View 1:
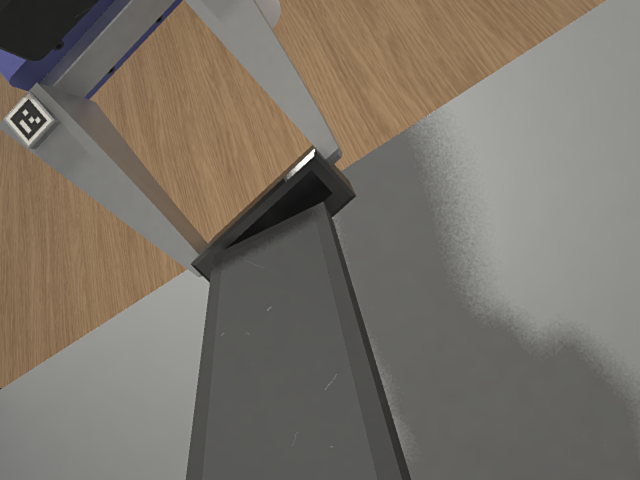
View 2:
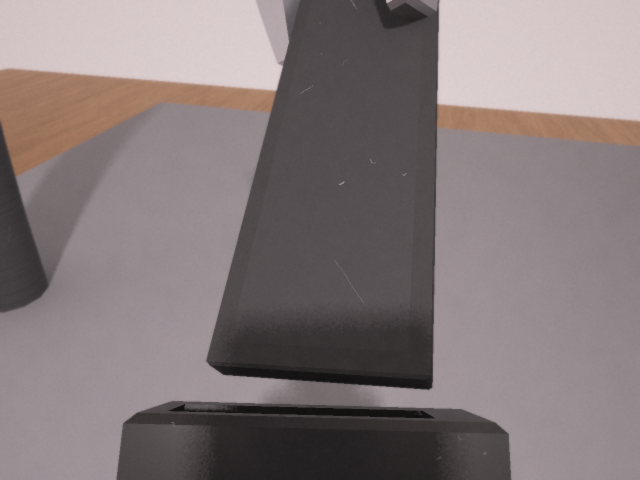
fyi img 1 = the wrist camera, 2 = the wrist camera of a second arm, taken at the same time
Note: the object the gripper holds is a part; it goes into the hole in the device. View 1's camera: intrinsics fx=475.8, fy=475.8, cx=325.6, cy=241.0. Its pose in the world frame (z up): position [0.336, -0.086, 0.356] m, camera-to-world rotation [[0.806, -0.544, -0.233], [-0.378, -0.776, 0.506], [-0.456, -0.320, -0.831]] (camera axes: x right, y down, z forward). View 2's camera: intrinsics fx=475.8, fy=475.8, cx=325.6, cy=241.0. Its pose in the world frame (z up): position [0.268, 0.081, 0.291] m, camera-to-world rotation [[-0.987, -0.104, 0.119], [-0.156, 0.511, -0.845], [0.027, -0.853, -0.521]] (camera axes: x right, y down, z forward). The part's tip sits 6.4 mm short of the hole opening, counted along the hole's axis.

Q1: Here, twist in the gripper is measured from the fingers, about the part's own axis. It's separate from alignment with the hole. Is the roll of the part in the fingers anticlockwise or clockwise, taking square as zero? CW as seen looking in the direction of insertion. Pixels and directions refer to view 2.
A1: Anticlockwise

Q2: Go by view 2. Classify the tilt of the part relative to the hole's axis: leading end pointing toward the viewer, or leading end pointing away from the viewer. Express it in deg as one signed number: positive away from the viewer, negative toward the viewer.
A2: -17

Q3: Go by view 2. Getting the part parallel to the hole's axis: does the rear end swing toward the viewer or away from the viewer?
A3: Toward

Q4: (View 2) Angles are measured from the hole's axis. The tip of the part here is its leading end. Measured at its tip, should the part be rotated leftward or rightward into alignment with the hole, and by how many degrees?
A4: Rightward, 6°

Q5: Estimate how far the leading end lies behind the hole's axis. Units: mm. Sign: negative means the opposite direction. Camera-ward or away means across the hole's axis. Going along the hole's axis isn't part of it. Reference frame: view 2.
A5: 2.0

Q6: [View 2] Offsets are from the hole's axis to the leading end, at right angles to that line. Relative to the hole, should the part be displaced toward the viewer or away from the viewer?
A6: Toward the viewer

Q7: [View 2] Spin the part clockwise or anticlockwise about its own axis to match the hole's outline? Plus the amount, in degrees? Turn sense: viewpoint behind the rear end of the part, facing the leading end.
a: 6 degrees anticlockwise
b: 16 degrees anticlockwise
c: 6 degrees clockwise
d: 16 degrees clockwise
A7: b

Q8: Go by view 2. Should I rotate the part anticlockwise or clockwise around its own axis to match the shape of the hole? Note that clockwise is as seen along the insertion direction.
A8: Anticlockwise

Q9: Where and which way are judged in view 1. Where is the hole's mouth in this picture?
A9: [274, 224]

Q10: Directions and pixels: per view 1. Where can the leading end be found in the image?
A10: [272, 236]

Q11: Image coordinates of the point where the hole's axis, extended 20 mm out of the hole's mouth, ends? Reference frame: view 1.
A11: [269, 237]

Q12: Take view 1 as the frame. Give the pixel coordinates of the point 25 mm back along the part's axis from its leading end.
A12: [275, 275]

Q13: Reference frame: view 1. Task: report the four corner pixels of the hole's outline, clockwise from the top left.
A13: [218, 255], [311, 169], [333, 193], [240, 276]

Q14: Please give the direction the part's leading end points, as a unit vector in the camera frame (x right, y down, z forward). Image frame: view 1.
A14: [-0.13, -0.52, 0.84]

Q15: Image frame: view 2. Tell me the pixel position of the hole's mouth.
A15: [302, 410]

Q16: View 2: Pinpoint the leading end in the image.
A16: [315, 377]

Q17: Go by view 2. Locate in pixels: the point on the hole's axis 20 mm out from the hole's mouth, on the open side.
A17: [306, 308]

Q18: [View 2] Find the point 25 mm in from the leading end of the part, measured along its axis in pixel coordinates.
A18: [331, 269]

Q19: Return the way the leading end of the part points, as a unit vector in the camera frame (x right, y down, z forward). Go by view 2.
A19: [-0.13, 0.86, -0.50]

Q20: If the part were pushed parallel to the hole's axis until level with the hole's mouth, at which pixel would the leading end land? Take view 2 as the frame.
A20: [314, 410]

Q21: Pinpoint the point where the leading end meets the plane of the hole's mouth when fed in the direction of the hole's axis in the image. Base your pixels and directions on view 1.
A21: [274, 232]

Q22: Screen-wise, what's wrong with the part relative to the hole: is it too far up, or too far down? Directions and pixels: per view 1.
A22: It's too far down on the screen.

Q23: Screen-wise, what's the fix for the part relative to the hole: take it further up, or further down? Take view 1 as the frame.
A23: Take it further up on the screen.
